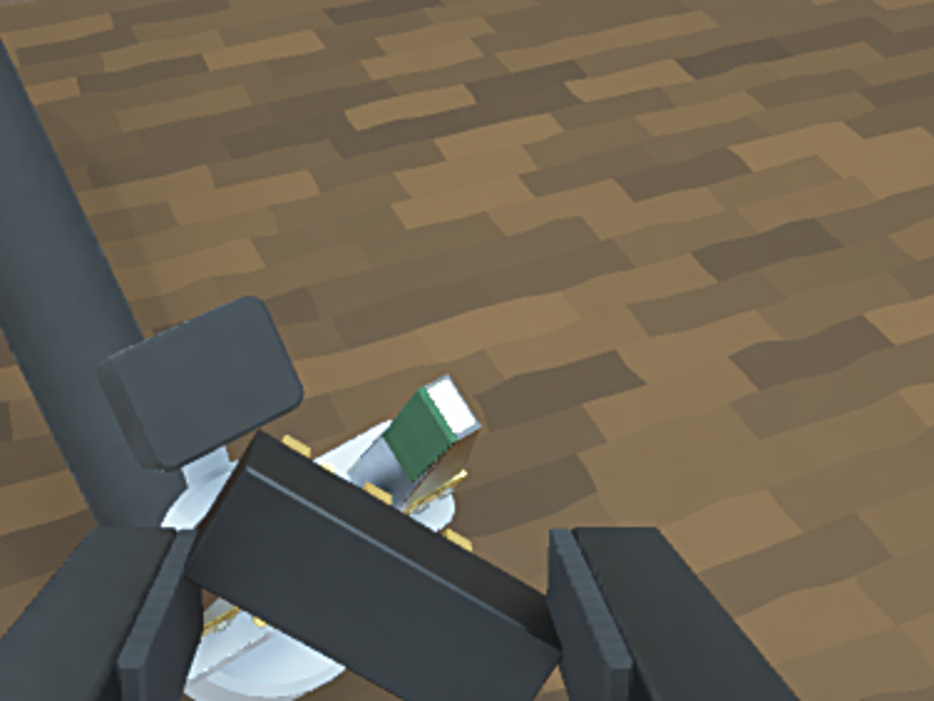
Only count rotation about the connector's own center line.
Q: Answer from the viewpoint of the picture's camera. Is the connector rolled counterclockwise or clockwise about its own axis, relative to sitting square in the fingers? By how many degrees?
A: 31° clockwise

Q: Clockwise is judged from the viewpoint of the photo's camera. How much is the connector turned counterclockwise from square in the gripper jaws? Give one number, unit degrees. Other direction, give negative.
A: -31
